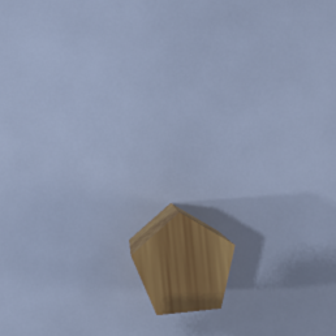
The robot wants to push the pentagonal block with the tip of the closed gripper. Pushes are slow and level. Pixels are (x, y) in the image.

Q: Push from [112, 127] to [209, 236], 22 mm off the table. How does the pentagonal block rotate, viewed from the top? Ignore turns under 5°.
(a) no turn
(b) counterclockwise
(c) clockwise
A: c
